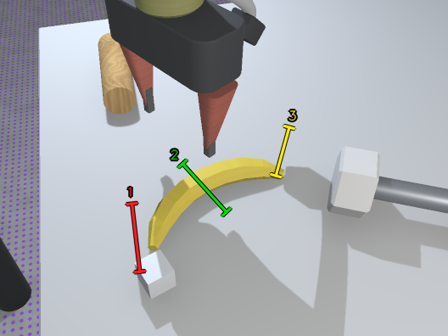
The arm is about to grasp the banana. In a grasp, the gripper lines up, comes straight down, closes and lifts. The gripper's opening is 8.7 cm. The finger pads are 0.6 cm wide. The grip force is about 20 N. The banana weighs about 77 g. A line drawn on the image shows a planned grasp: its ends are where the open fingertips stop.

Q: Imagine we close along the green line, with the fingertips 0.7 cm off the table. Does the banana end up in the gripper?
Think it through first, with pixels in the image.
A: Open fingertips: (182, 163) and (226, 211)
Way in: clear.
The fingers overlap it by 1.8 cm from their tips.
Width at the pads: 2.9 cm
Once gripped, the pads press on it head-on.
Weight: about 77 g
Center of mass: (206, 187), 0.9 cm horizontally from the middle of where it's gripped
The pads can hold that.
Answer: Yes
